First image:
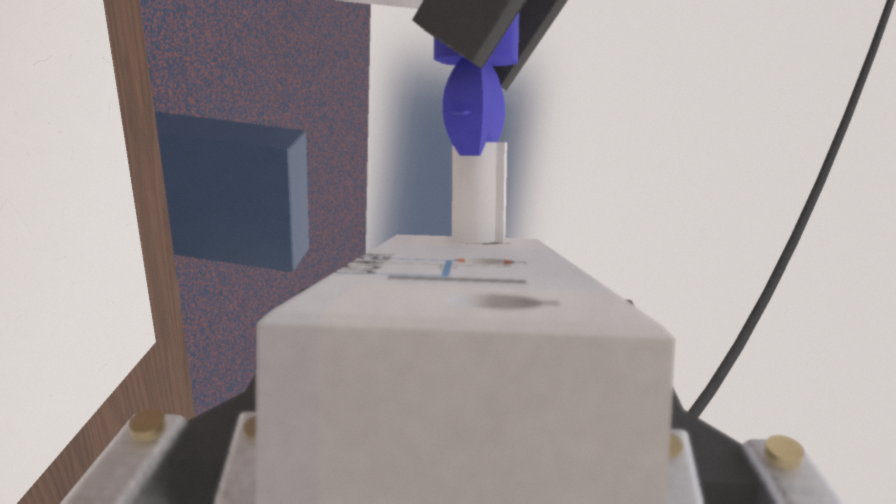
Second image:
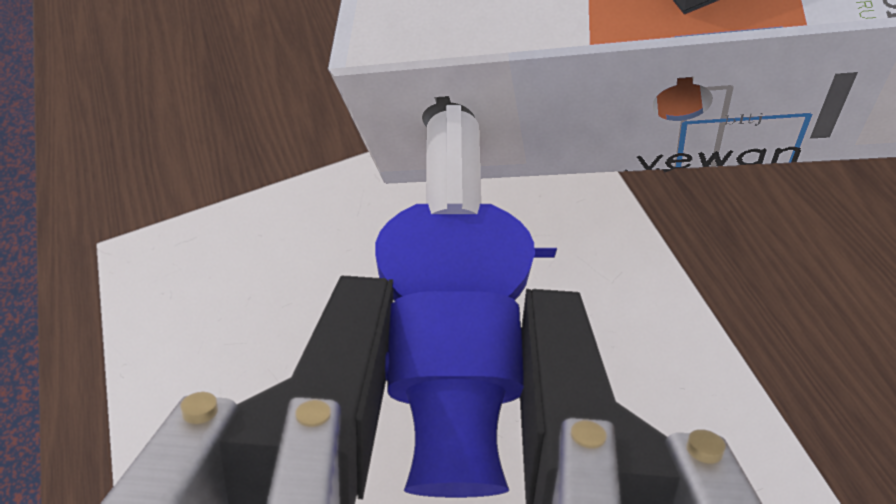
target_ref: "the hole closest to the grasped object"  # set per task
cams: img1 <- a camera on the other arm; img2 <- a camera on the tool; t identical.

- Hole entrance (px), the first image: (480, 242)
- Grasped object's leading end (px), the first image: (474, 240)
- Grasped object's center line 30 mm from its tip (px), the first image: (476, 113)
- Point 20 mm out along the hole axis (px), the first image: (483, 159)
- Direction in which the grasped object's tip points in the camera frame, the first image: [0.00, 0.99, 0.15]
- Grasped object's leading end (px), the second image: (453, 125)
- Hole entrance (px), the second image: (448, 119)
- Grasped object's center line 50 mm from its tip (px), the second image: (455, 354)
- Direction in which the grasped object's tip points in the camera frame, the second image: [0.00, -0.89, 0.46]
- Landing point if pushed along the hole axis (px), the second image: (453, 123)
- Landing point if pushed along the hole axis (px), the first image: (474, 242)

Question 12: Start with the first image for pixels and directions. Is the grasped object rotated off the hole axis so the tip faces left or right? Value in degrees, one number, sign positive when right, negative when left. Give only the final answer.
+1

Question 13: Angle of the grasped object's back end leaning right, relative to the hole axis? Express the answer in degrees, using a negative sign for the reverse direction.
-1

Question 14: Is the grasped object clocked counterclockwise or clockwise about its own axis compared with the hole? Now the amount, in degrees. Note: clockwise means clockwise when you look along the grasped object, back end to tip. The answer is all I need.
Clockwise, 12°

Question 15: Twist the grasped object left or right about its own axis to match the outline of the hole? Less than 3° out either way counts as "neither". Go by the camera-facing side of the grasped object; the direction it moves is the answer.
Right

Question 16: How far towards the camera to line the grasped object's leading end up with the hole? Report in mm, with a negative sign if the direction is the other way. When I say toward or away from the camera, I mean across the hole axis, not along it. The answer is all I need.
-0.7

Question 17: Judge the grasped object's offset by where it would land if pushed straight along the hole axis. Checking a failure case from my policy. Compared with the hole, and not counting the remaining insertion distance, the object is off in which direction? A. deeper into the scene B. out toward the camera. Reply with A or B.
B

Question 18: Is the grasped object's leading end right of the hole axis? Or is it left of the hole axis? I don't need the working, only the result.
Left

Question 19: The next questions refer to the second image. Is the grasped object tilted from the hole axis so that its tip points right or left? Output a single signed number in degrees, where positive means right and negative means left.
-4

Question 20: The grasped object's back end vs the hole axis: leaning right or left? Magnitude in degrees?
Right, 4°
